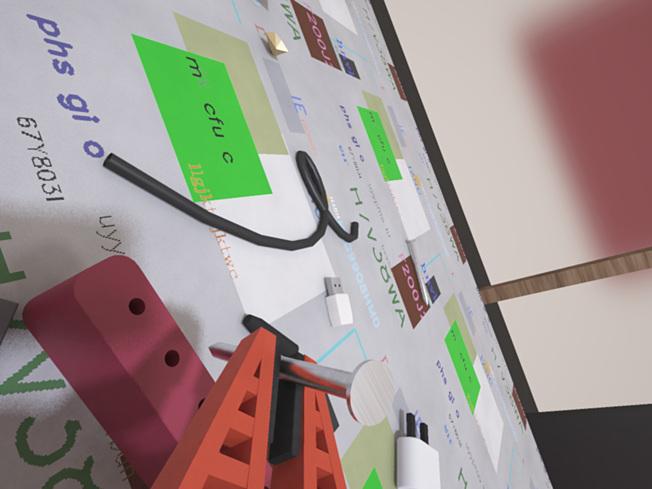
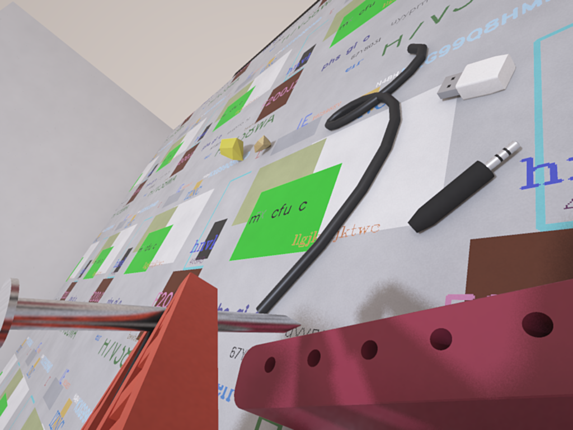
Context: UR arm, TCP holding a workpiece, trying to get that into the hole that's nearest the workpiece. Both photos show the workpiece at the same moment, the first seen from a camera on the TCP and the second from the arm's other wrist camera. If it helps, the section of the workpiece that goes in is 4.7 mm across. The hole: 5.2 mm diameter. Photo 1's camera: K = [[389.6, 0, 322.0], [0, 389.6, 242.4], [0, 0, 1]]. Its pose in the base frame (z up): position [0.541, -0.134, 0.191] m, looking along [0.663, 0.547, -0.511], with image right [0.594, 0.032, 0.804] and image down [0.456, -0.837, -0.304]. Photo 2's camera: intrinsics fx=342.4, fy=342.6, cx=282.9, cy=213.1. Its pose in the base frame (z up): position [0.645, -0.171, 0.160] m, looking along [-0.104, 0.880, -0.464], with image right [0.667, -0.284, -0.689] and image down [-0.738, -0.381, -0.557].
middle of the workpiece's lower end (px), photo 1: (209, 347)
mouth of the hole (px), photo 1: (172, 358)
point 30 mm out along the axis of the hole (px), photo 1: (240, 341)
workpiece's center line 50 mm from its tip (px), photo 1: (304, 373)
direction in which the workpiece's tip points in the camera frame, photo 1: [-0.62, 0.10, 0.78]
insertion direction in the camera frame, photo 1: [-0.80, 0.30, 0.51]
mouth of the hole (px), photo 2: (313, 358)
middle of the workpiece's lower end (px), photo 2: (300, 324)
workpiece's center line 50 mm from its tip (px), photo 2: (130, 317)
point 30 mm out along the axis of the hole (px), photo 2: (238, 315)
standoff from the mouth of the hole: 10 mm
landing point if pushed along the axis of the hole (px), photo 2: (322, 337)
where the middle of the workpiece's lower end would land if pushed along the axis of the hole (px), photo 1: (188, 352)
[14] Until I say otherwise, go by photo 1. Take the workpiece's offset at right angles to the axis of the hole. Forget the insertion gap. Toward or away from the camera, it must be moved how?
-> Toward the camera
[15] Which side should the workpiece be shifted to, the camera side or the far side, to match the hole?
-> The camera side, 6 mm.
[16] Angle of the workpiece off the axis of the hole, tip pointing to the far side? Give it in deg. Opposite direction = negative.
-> 19
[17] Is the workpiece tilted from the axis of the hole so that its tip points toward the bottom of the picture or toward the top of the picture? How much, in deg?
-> up, 11°
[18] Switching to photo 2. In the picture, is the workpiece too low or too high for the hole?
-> It's too high in the picture.
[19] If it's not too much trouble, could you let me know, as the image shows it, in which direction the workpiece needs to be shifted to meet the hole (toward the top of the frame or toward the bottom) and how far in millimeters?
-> Toward the bottom of the frame, 6 mm
